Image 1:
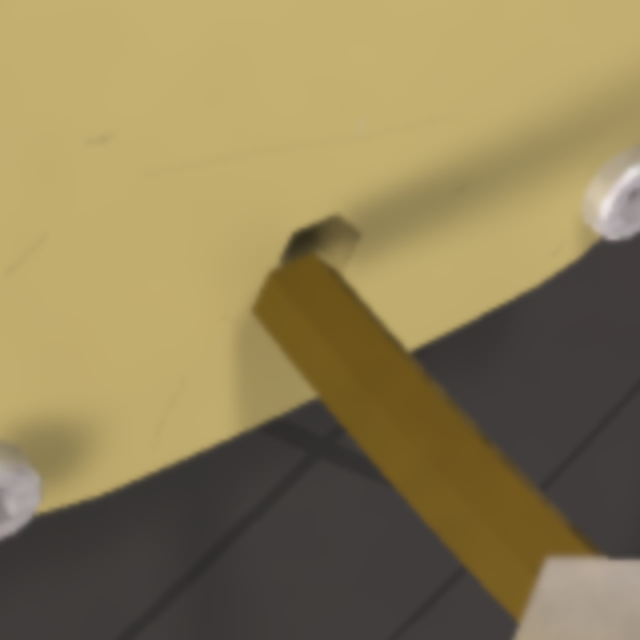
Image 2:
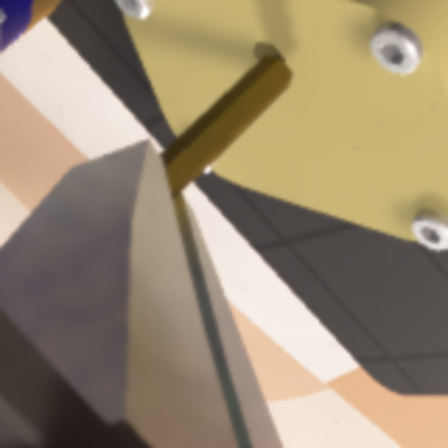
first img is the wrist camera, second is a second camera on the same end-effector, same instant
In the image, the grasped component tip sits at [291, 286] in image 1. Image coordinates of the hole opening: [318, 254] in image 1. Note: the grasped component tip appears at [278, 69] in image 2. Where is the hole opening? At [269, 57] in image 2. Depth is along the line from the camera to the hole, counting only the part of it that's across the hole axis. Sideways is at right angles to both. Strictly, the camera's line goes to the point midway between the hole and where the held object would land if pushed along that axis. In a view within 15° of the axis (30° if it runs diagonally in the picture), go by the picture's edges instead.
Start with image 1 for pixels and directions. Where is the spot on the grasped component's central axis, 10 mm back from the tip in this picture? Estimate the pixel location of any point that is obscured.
[398, 413]
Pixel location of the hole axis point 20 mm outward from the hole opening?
[551, 494]
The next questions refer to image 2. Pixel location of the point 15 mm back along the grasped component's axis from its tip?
[210, 135]
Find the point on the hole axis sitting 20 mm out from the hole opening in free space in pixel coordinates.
[179, 150]
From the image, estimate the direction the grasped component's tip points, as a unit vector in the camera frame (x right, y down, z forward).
[0.66, -0.53, 0.53]
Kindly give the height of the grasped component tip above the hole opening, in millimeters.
1.6
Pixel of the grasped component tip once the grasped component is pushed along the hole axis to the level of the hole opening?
[285, 62]
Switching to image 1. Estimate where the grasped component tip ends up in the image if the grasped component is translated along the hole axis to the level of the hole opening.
[276, 268]
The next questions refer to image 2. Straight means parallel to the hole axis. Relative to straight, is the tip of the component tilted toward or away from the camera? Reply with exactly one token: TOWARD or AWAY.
AWAY
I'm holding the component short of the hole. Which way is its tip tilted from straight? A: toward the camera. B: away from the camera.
B
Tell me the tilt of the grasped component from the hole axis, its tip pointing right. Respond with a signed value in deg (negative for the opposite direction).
+2
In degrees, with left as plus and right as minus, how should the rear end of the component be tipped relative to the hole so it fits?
-2°
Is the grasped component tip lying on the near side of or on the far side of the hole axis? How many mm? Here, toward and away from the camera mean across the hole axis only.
1.7 mm to the near side
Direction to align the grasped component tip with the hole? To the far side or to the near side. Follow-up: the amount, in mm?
1.7 mm to the far side
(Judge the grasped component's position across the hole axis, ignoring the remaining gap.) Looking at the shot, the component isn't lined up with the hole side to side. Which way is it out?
Right
